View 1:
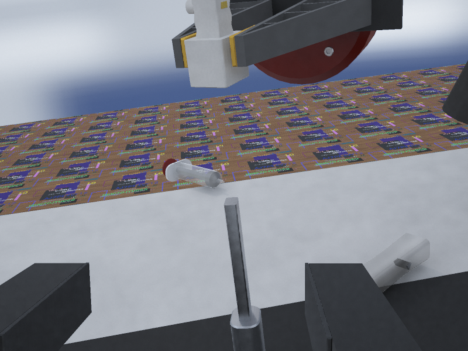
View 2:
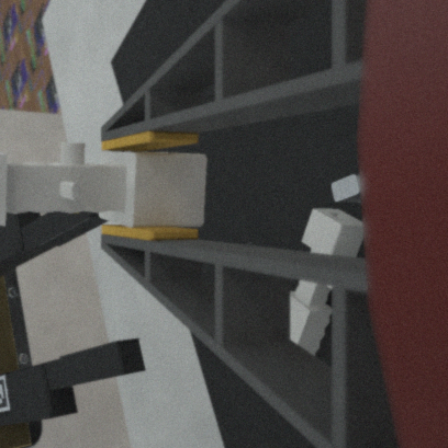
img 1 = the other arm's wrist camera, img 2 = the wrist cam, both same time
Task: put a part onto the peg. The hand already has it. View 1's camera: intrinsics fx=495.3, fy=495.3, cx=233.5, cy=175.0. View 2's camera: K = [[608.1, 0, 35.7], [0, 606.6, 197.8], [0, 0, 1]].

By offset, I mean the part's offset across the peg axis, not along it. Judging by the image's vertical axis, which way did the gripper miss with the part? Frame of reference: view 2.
Down

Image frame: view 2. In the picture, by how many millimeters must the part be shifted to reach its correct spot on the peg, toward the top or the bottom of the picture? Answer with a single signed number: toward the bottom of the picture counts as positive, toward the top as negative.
-1.6 mm

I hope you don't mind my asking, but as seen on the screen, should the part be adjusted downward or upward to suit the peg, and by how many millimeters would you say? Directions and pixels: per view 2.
Upward, 1.6 mm

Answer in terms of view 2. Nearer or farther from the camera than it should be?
nearer

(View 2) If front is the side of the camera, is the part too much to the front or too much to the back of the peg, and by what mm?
Too much to the front, 0.7 mm.

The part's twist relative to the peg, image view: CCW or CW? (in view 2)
CW

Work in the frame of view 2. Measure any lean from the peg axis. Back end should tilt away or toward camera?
toward

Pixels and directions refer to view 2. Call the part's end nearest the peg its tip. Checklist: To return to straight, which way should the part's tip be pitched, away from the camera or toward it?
The tip should be pitched 3.1° away from the camera.

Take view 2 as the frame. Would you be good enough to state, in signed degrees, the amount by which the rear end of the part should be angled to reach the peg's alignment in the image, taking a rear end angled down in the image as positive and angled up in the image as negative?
-1.9°

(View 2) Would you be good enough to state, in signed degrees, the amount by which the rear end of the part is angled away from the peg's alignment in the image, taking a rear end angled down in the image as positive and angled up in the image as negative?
+1.9°

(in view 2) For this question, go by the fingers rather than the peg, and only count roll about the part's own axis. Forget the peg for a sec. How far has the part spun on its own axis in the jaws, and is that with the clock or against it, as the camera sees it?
5.6 degrees with the clock

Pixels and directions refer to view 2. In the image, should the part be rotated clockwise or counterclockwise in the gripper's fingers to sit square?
counterclockwise
